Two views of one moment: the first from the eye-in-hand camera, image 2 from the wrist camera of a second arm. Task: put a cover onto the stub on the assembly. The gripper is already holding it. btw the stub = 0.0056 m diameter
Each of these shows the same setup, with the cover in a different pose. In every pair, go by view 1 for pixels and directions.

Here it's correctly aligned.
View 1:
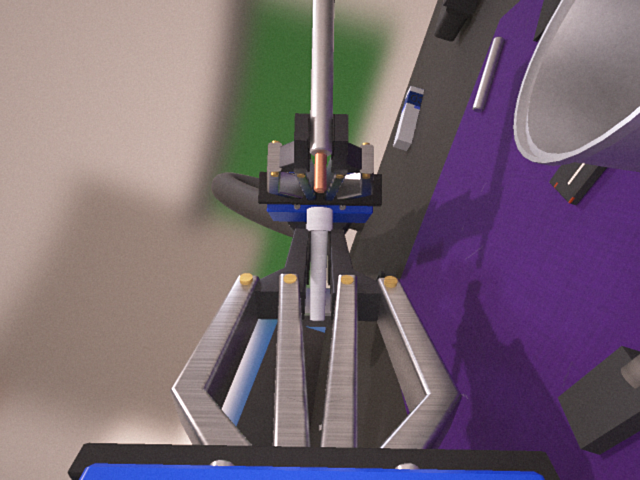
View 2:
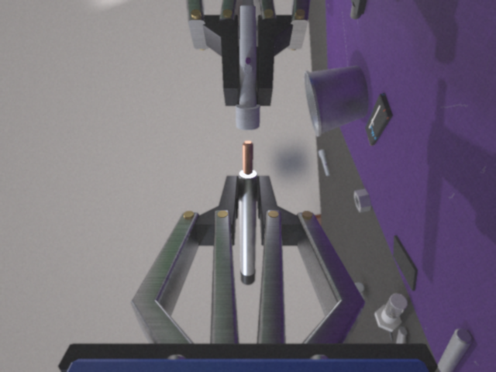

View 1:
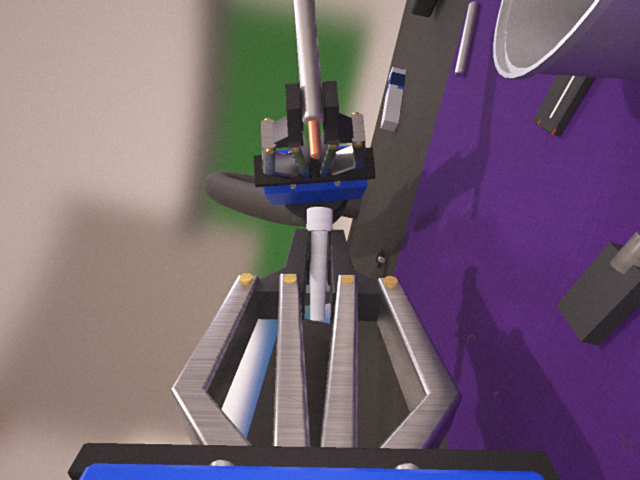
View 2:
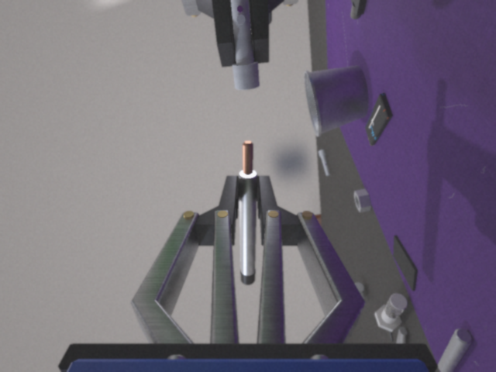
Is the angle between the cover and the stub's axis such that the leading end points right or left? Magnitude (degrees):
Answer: 5° right
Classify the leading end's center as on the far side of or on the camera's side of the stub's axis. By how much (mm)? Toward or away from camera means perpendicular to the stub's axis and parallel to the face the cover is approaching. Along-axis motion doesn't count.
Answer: 3.6 mm to the camera's side

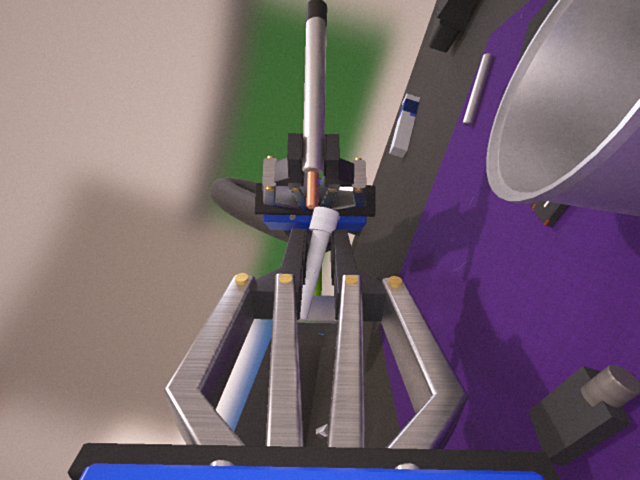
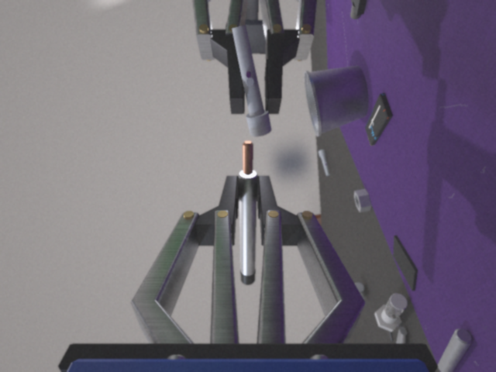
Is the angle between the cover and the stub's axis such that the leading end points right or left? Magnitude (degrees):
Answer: 13° right
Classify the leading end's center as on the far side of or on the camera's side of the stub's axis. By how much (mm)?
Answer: 7.4 mm to the camera's side

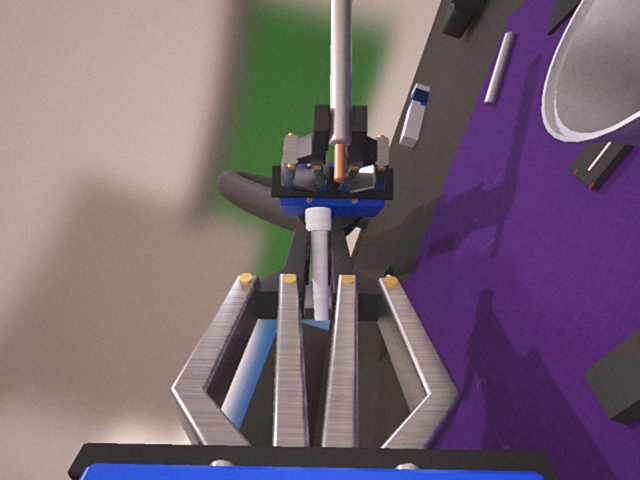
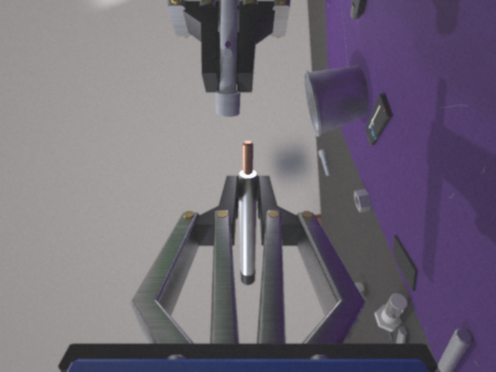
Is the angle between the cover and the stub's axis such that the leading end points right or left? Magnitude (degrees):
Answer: 3° left
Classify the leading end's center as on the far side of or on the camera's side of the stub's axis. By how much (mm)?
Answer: 2.6 mm to the camera's side

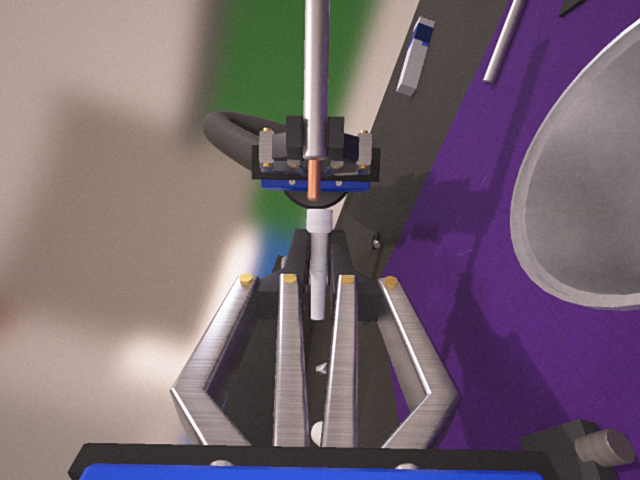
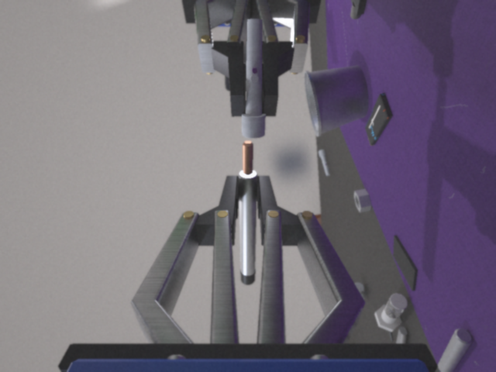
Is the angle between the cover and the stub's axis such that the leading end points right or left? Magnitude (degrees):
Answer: 0°
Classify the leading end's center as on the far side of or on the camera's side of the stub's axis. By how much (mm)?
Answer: 0.0 mm

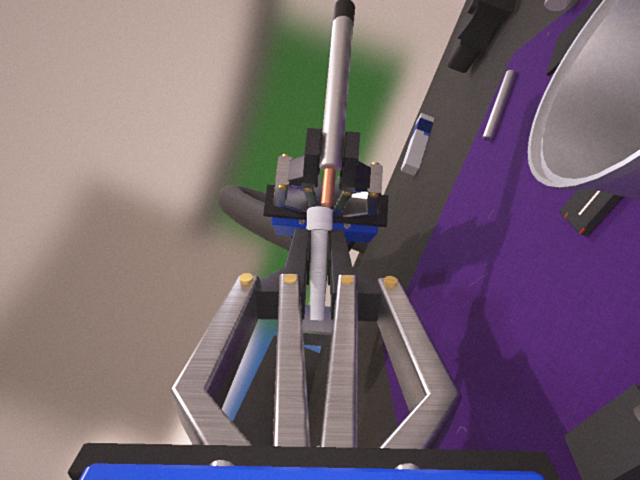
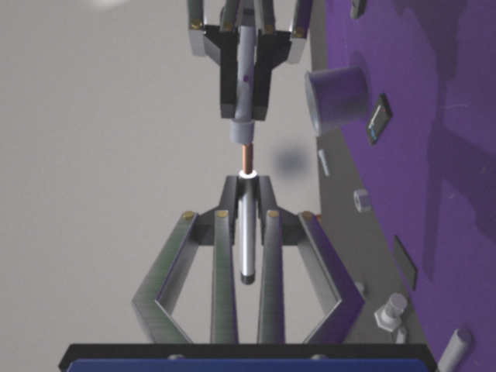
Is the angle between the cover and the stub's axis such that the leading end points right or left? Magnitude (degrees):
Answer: 4° left
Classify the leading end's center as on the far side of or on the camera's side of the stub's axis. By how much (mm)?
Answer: 0.8 mm to the far side
